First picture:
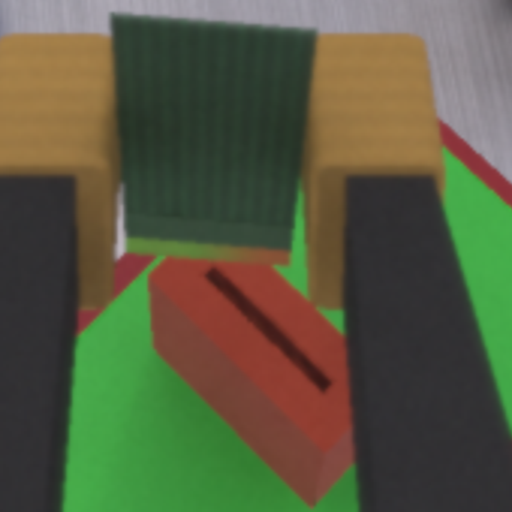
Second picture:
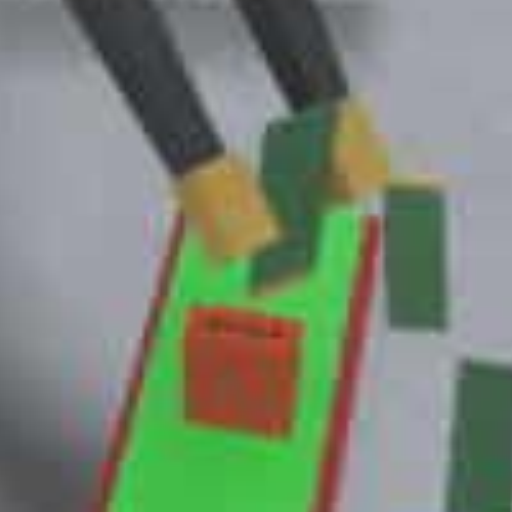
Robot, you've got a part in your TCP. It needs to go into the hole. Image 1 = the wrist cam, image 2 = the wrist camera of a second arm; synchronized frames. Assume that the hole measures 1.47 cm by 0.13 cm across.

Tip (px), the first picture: [207, 256]
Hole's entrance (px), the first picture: [267, 327]
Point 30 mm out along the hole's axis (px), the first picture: [278, 233]
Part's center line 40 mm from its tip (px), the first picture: [212, 70]
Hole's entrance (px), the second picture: [243, 328]
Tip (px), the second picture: [280, 291]
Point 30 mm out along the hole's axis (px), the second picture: [248, 221]
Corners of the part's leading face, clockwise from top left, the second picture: [245, 304], [313, 276], [315, 279], [247, 307]
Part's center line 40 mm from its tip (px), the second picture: [299, 144]
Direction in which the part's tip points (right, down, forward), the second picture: [0.01, 0.61, 0.80]
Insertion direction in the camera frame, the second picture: [0.04, 0.65, 0.76]
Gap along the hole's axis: 11 mm
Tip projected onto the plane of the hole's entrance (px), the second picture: [277, 328]
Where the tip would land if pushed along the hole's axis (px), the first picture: [207, 288]
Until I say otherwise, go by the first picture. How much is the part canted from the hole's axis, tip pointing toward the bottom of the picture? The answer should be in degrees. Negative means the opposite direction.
3.2
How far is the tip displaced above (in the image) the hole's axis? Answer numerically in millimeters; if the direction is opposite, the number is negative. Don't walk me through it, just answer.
3
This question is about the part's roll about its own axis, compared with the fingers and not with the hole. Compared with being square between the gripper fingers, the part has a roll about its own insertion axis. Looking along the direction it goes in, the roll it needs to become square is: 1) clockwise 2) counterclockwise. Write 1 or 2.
2
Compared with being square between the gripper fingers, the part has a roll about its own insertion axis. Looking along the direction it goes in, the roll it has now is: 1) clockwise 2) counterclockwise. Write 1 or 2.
1
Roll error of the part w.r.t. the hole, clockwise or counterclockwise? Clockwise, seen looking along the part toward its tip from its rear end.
Counterclockwise
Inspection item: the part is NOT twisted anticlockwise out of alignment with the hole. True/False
False
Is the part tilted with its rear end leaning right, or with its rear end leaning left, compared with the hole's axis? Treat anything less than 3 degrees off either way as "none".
none
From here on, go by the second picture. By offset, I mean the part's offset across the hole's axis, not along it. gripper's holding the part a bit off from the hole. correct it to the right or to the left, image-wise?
to the left
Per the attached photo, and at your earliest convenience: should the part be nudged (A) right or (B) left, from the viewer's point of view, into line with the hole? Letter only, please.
B
